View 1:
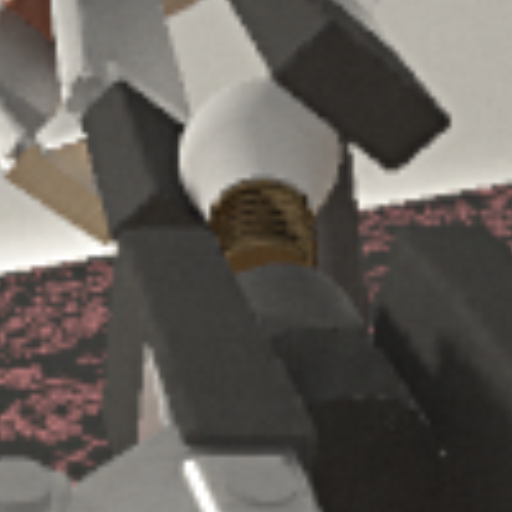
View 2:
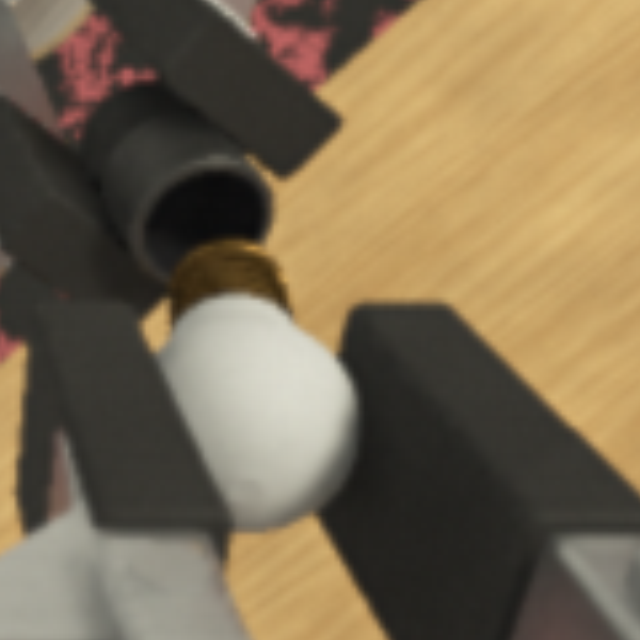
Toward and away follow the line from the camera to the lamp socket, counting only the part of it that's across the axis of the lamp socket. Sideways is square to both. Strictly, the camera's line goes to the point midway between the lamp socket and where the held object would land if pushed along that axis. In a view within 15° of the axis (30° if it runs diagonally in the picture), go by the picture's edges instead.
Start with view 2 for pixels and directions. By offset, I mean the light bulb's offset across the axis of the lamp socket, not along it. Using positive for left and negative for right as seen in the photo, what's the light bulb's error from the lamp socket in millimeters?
+1.8 mm
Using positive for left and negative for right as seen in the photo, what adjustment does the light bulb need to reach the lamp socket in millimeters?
-1.8 mm
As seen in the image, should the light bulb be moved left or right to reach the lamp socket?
Right
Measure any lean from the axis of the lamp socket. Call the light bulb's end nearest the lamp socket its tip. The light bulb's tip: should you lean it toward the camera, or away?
toward
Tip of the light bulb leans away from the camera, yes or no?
Yes
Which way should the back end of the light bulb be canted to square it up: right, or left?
It should be canted right.
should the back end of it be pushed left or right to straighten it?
right
